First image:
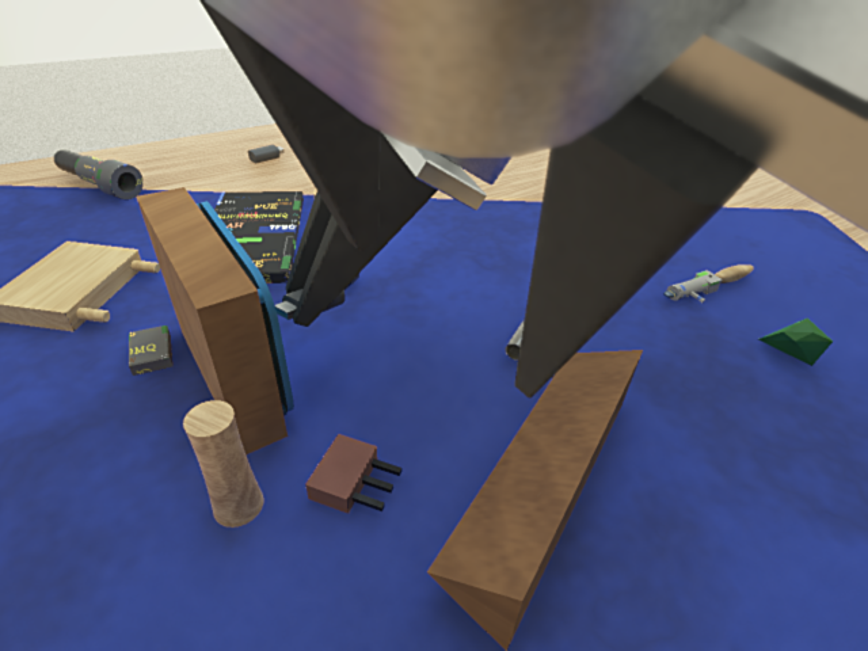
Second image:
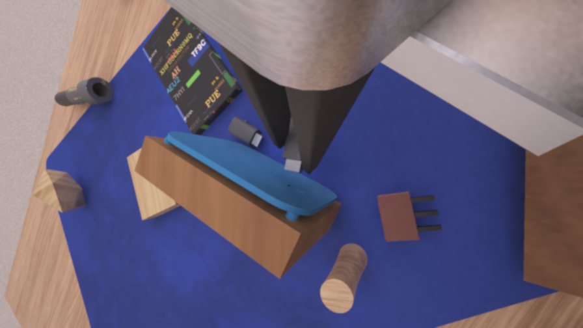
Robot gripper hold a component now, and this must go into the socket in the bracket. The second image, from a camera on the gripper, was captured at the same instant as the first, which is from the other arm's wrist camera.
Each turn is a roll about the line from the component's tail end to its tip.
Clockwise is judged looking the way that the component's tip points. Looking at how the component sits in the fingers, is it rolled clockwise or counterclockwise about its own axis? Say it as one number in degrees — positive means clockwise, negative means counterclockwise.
+11
